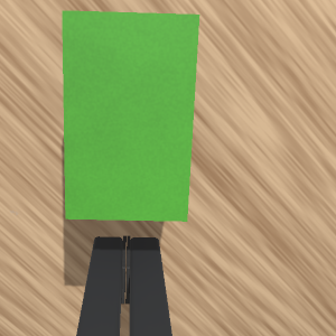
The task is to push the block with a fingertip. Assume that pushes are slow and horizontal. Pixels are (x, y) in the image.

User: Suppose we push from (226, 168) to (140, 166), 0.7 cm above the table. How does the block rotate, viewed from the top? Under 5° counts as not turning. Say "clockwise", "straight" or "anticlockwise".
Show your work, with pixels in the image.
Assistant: In the image, it goes mostly left.
The center of mass is at (129, 109). Projected to the push's height, it's at (129, 103).
The push's line passes below the center of mass.
Pushing left, below the center of mass, turns it clockwise.
Answer: clockwise
